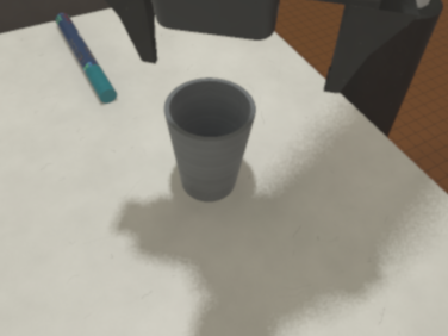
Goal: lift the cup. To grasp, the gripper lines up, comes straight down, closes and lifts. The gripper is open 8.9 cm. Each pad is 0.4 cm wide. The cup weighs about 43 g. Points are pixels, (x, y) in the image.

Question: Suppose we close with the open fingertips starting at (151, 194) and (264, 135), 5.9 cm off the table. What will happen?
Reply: A finger catches its edge, and pushes it aside.
